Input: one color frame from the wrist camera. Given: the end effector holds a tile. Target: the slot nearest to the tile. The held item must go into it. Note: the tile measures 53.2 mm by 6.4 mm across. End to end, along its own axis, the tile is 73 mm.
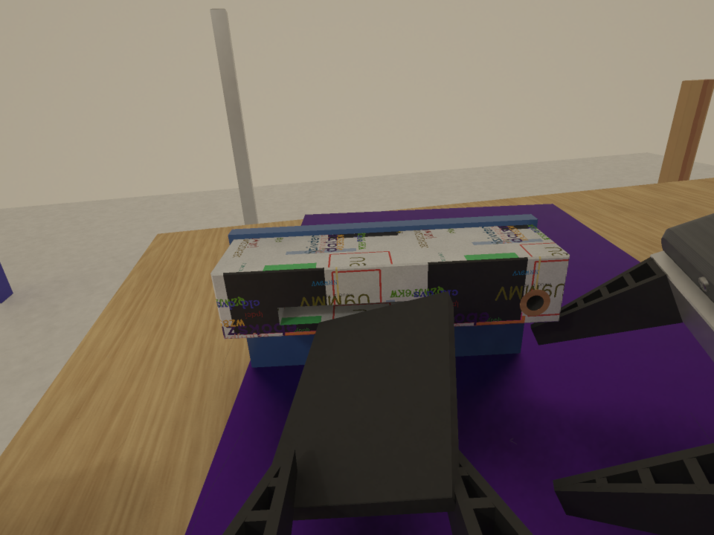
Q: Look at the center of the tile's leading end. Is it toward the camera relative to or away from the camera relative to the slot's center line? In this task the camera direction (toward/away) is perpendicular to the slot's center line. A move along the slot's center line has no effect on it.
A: Toward

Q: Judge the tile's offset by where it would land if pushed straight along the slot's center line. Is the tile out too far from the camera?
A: No
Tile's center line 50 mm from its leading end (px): (364, 428)

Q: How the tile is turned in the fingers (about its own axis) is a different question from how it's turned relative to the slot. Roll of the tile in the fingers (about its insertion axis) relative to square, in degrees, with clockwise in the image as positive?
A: -22°

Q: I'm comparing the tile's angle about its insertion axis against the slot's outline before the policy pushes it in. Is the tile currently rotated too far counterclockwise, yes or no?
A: Yes.

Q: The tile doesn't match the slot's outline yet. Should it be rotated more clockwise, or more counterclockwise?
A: It should be rotated more clockwise.
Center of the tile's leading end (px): (383, 313)
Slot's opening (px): (347, 312)
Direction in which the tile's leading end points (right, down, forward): [0.15, -0.58, 0.80]
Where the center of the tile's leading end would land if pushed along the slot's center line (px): (381, 304)

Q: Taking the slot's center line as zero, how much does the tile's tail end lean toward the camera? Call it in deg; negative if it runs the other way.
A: -11

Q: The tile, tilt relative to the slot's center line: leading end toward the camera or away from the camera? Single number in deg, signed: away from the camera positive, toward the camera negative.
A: -11
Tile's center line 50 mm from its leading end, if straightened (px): (396, 405)
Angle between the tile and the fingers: 20°
